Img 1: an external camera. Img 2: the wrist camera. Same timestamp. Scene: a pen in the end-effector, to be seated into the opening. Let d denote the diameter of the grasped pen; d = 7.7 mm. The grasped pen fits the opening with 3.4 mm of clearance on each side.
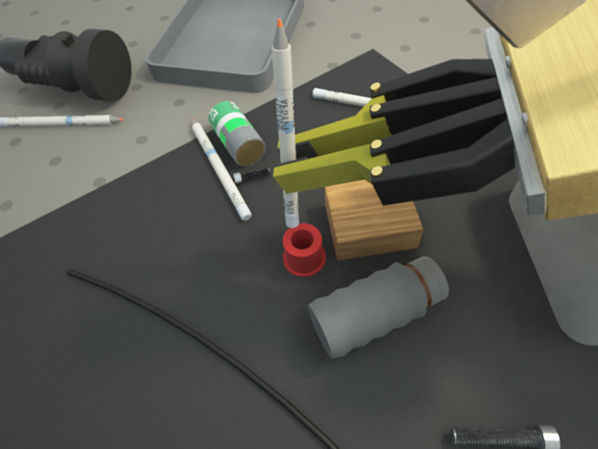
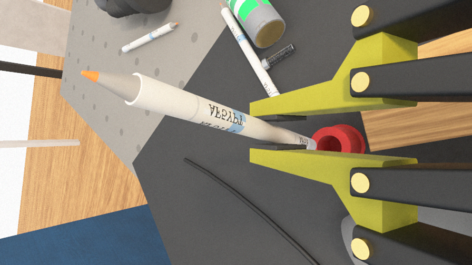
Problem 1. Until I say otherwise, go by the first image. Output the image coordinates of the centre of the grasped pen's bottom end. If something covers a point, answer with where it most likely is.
(292, 224)
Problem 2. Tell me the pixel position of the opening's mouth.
(302, 239)
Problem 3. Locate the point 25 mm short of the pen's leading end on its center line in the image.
(290, 192)
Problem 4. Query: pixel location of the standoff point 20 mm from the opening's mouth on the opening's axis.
(299, 221)
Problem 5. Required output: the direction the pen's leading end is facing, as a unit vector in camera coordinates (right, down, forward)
[0.03, 0.68, 0.73]
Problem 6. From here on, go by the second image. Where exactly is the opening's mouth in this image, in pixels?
(329, 147)
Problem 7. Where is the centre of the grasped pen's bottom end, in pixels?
(310, 145)
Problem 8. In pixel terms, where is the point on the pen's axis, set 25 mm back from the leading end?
(289, 139)
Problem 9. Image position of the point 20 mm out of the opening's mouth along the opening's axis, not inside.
(315, 149)
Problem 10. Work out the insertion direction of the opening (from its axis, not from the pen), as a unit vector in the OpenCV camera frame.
[0.64, 0.00, 0.77]
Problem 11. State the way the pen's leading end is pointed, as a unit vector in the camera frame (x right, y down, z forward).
[0.61, 0.17, 0.77]
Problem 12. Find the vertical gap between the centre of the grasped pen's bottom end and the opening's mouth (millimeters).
15 mm
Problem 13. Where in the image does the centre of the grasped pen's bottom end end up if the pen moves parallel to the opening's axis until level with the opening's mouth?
(320, 144)
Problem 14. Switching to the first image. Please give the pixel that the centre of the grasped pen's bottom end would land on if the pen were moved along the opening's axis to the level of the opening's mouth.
(294, 237)
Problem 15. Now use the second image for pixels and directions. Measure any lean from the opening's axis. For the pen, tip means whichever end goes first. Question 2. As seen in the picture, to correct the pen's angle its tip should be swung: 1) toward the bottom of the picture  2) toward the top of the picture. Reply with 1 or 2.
2
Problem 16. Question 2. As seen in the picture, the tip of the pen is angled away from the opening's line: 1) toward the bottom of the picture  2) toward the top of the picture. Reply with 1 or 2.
1
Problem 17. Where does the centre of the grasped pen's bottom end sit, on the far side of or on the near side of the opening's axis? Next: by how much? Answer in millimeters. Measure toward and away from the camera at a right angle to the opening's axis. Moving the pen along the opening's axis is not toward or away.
Far side, 5 mm
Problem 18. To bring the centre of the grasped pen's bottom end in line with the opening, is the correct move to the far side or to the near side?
Near side
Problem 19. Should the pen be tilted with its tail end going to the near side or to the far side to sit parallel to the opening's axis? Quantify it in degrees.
Far side, 3°
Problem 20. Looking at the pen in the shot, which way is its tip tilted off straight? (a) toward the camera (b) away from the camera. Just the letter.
b
